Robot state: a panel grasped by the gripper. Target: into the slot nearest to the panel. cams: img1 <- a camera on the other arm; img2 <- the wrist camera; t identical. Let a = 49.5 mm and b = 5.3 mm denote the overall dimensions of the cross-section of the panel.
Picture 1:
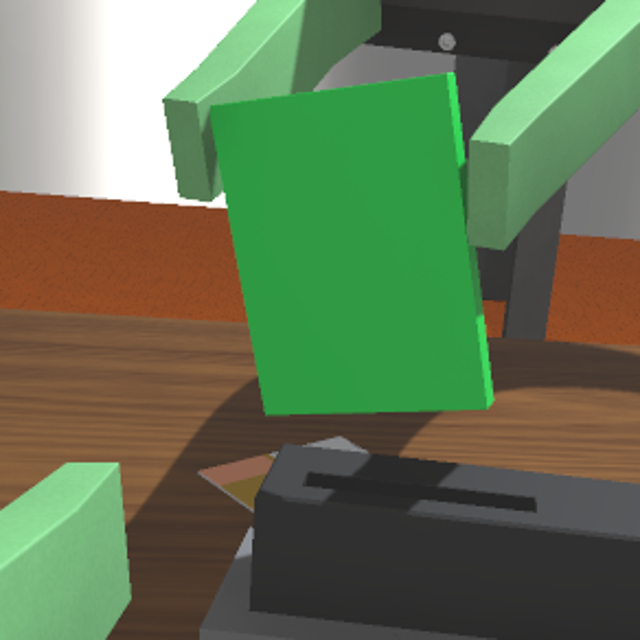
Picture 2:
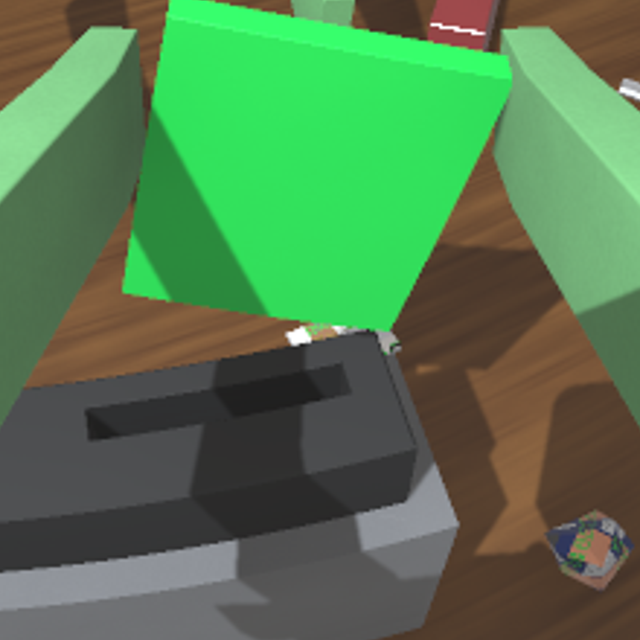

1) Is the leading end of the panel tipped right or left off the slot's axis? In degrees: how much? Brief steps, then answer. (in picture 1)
Leading end at [376, 408]
50 mm back along its center line: [339, 167]
If it were straight, that would be at [397, 168]
The difference has a component of 58.5 px left
At about 5.16 px/mm, that's 58.5 / 5.16 = 11.3 mm
Its top leans asin(11.3 / 50) = 13° that way, so its leading end points right
Answer: Right, 13°
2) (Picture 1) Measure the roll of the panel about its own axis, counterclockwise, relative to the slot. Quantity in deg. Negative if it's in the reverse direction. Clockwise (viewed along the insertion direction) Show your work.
Across its leading end, its midline runs from [270, 411] to [490, 405]
Matched to the slot, that would run from [261, 421] to [494, 396]
So it's rolled about 14° clockwise
Answer: -14
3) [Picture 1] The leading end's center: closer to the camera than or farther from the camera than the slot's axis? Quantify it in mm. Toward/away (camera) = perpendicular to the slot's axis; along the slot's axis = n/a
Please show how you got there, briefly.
Picture 1: leading end at [376, 408], slot at [420, 491]
Picture 2: leading end at [258, 303], slot at [217, 403]
Let g be the gap along the axis, d the offset away from picture 1's camera, and s the offset to the right in picture 1
s ≈ -11.0 mm
In picture 1 it looks 16.1 mm out along the axis: 0.9 g + 0.43 d + 0.01 s = 16.1
In picture 2 it looks 17.1 mm out along the axis: 0.48 g - 0.87 d - 0.07 s = 17.1
Solving: g = 21.4 mm, d = -7.0 mm
Answer: Closer, 7.0 mm
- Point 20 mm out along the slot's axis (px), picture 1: [428, 407]
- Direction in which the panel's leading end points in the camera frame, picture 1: [0.13, 0.95, 0.27]
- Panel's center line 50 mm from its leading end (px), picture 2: [321, 113]
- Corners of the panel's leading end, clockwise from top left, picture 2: [125, 270], [387, 309], [388, 332], [122, 293]
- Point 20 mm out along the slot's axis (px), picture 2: [208, 351]
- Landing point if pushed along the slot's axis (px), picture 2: [263, 362]
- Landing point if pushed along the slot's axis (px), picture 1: [368, 500]
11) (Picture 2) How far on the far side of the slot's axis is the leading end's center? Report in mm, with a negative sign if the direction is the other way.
8.4
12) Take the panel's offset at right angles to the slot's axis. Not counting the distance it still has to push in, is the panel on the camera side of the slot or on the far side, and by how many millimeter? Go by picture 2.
On the far side, 8.4 mm.
